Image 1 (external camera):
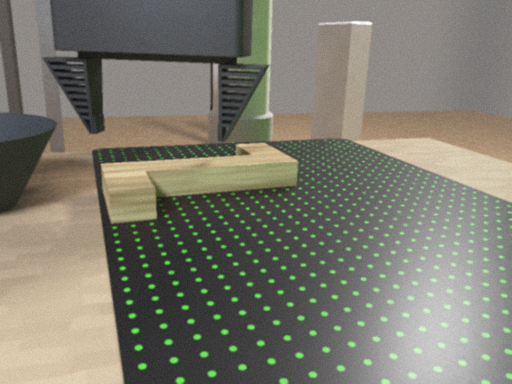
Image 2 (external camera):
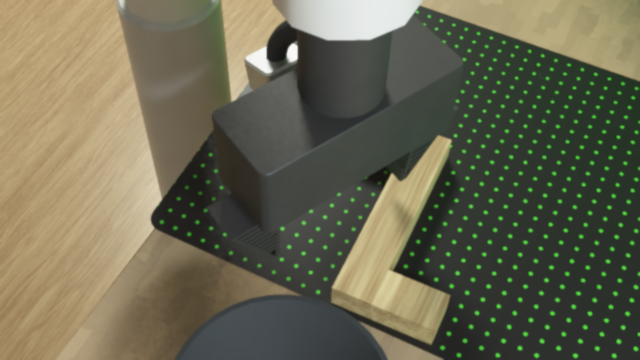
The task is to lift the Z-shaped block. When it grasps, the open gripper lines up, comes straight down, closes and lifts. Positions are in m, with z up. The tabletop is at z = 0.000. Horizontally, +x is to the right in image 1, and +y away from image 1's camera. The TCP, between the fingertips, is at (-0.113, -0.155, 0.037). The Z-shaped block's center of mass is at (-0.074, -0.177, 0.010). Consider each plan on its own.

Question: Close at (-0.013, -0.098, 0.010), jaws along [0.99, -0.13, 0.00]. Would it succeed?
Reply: No.

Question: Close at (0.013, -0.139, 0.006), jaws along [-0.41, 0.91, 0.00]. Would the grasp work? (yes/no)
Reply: no

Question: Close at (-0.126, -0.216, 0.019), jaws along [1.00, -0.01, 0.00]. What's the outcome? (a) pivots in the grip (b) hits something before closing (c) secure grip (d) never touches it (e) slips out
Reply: b

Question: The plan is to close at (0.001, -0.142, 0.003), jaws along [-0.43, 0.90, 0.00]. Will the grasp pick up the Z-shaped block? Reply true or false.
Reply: false

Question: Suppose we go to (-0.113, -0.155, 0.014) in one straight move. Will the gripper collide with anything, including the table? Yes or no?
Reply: Yes

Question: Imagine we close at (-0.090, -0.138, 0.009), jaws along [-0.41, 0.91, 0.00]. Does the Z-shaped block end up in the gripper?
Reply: No

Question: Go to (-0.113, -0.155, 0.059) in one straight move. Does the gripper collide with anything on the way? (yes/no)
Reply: no
